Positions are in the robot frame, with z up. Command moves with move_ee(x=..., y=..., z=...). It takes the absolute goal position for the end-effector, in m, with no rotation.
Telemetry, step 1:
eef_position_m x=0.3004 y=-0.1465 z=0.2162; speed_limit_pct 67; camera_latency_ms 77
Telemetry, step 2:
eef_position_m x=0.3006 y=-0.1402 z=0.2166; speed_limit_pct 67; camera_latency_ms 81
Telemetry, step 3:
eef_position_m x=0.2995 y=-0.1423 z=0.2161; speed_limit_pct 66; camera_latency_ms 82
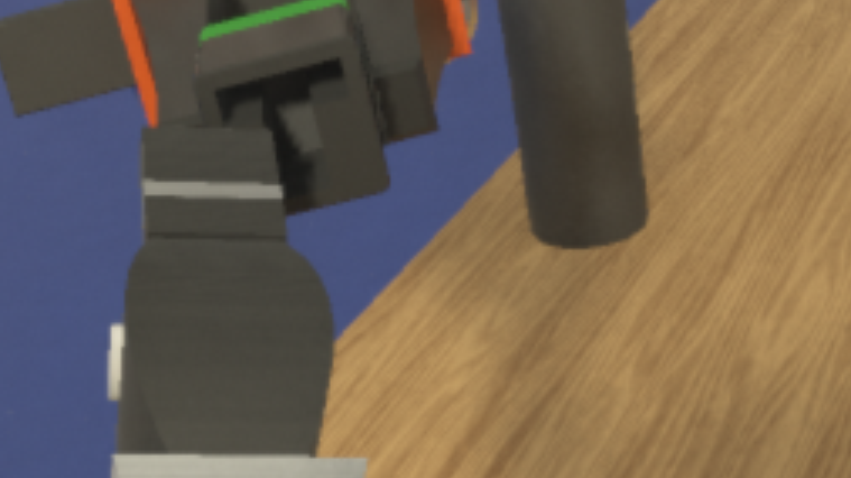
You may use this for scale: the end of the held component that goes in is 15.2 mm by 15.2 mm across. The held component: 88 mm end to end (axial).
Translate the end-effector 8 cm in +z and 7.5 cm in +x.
move_ee(x=0.3745, y=-0.1423, z=0.2961)

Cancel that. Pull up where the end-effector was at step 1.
x=0.3004 y=-0.1465 z=0.2162
